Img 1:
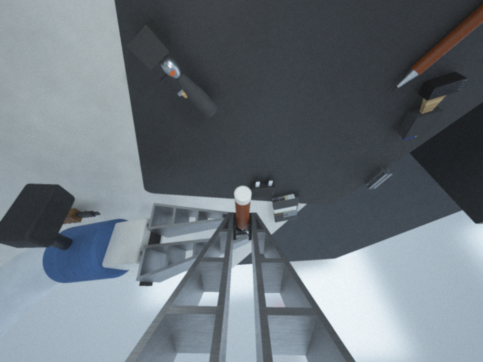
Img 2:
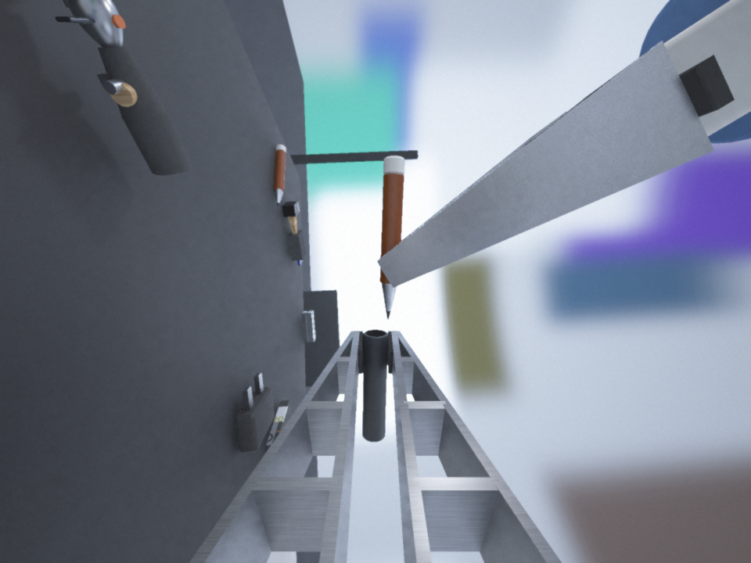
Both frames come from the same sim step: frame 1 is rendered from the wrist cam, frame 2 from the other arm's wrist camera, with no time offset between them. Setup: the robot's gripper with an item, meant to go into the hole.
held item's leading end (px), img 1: [242, 230]
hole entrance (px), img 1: [240, 226]
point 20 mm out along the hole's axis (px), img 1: [240, 220]
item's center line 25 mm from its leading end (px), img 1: [242, 222]
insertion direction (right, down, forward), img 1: [0.00, 0.53, 0.85]
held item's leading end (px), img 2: [388, 319]
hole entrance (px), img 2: [375, 333]
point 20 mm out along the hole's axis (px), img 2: [376, 298]
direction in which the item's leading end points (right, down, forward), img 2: [-0.03, 0.99, 0.16]
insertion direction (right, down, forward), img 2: [-0.02, 0.99, 0.17]
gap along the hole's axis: 7.8 mm
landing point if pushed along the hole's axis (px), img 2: [387, 332]
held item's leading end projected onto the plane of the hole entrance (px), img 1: [242, 232]
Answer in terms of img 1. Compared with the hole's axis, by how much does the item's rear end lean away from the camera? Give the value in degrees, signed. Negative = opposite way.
-0.7
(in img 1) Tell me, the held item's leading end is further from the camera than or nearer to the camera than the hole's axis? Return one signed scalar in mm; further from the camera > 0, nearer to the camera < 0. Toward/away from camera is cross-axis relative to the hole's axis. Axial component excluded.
-6.7
